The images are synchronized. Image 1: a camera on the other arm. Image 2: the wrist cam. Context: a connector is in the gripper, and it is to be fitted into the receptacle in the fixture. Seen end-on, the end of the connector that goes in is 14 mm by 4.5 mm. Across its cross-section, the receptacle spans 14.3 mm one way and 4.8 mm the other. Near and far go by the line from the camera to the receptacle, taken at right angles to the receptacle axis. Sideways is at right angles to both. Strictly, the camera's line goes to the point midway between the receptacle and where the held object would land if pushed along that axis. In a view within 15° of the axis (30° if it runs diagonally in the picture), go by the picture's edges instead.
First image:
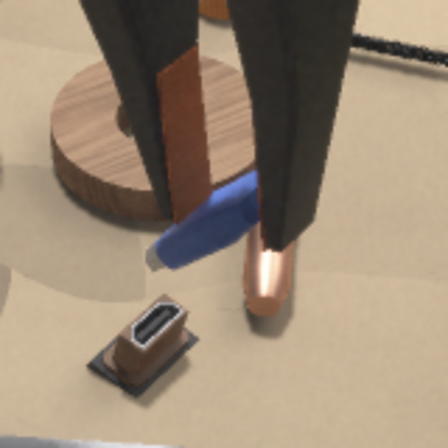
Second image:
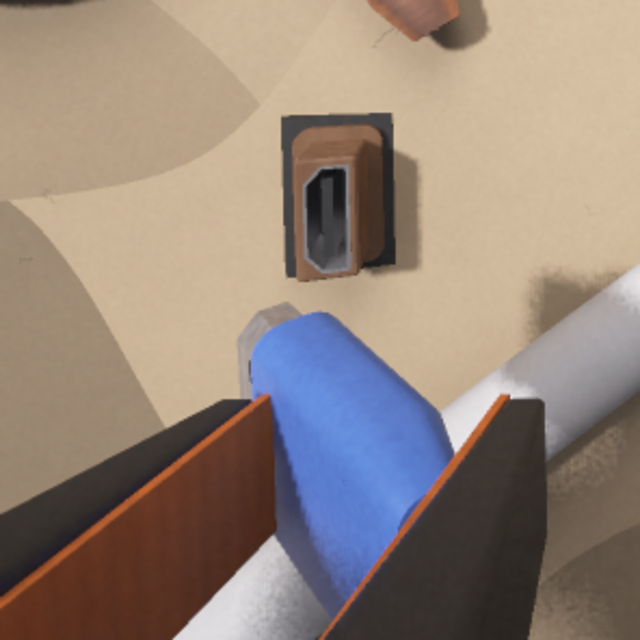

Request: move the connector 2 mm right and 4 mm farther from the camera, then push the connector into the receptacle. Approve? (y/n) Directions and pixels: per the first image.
No. Tilt the connector's rear end 25 deg left and 16 deg farther from the camera, pivoting on its tip. Then make that move, and push it straight in.
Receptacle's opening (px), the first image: [154, 322]
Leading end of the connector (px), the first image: [167, 244]
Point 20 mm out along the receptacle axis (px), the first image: [171, 268]
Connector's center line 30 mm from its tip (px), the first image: [248, 205]
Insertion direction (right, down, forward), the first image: [-0.09, 0.54, 0.84]
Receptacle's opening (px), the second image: [326, 219]
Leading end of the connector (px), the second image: [265, 374]
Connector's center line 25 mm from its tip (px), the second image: [372, 500]
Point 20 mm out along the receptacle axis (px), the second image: [294, 279]
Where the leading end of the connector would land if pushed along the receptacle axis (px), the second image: [324, 252]
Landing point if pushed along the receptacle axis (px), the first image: [140, 332]

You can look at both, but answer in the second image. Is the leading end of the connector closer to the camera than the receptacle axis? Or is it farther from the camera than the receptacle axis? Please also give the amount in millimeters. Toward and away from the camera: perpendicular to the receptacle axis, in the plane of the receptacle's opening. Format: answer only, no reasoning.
Farther, 4 mm

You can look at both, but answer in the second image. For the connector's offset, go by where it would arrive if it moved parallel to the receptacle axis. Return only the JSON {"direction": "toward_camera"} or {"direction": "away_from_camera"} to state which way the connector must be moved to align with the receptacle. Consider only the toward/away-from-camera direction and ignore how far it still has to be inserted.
{"direction": "toward_camera"}
